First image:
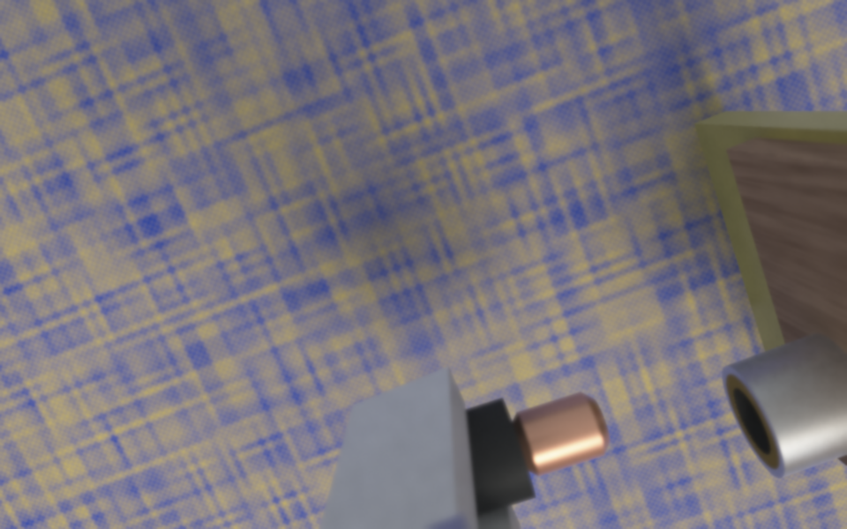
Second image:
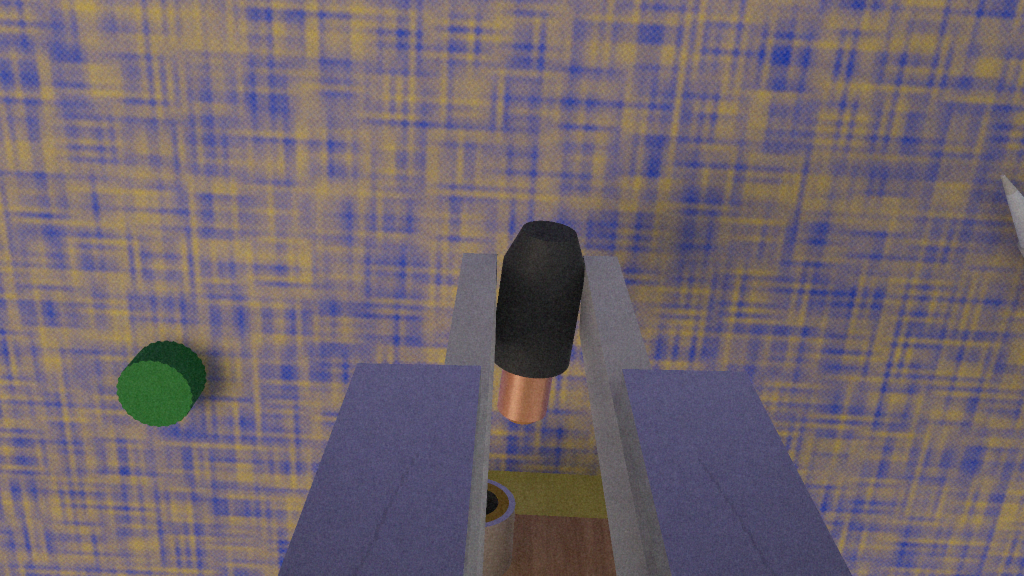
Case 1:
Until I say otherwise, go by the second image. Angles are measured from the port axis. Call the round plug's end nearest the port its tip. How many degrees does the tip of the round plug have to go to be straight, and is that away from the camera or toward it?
3°, toward the camera
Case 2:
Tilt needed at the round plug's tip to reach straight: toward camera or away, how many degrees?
Toward, 3°
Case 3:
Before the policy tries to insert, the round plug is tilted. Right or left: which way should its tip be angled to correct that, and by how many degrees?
Right, 4 degrees
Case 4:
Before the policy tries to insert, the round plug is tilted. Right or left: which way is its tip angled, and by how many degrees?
Left, 4 degrees
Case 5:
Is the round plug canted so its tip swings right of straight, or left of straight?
Left
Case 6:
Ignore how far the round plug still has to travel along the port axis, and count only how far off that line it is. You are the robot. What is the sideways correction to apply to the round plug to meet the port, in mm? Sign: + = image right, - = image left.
-9.3 mm
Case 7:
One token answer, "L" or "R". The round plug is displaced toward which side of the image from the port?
R
